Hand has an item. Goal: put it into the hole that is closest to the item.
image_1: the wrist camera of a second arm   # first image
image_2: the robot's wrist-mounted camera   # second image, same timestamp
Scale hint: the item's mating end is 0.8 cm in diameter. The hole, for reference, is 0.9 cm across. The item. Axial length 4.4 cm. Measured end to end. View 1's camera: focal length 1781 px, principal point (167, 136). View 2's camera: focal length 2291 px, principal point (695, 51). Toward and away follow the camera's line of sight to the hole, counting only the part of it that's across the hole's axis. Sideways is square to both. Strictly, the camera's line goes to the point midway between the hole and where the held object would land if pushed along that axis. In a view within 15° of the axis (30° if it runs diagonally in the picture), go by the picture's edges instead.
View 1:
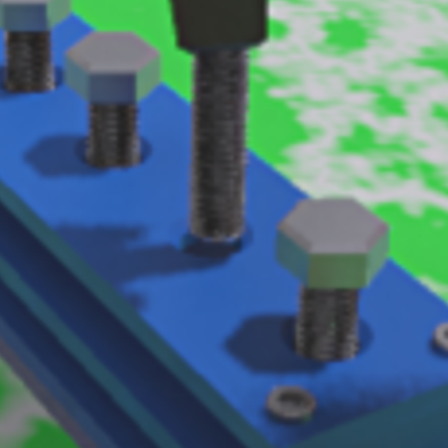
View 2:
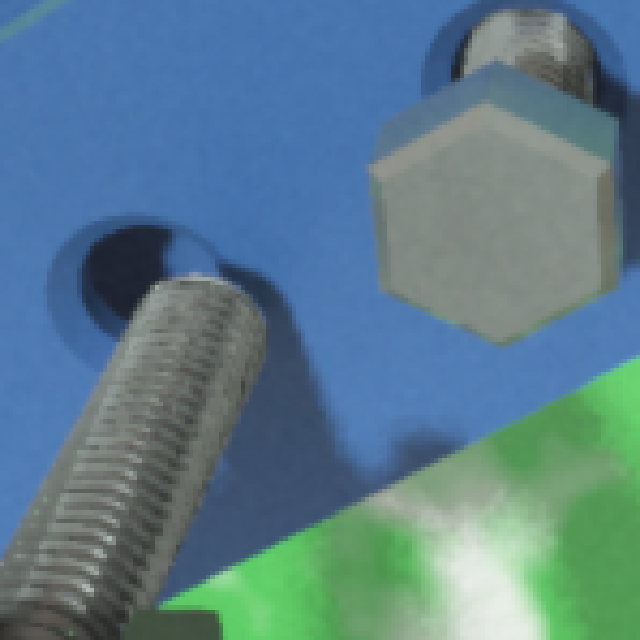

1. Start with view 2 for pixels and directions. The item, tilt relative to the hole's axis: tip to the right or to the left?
Right
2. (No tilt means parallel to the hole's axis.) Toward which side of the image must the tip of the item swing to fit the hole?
Left
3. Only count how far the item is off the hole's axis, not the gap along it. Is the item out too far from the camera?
No
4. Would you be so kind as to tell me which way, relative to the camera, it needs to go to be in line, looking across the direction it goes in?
Away from the camera
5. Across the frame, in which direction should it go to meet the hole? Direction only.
left
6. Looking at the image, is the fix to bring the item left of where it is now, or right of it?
The fix is to bring it left.
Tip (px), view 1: (216, 229)
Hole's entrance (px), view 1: (211, 234)
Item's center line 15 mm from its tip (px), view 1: (218, 132)
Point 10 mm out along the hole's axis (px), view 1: (212, 173)
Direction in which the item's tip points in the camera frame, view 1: [-0.01, 0.89, 0.46]
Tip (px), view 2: (205, 328)
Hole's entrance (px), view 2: (145, 302)
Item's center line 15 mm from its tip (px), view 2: (131, 475)
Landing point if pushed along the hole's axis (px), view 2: (218, 295)
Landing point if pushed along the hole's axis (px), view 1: (215, 252)
